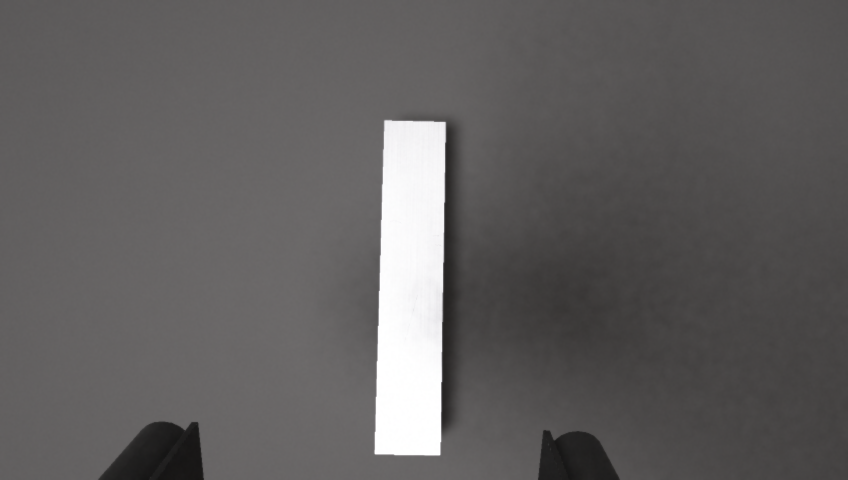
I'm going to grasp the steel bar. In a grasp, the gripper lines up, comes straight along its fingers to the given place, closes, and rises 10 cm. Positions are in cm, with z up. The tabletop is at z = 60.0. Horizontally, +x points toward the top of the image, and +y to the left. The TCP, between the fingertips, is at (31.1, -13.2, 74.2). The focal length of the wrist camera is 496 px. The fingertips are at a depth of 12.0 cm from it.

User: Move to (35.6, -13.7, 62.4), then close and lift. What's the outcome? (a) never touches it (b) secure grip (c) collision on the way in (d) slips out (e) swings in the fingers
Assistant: b

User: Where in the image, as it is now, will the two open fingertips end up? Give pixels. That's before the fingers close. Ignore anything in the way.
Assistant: (322, 281) and (488, 285)

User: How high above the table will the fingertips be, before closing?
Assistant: 2.4 cm
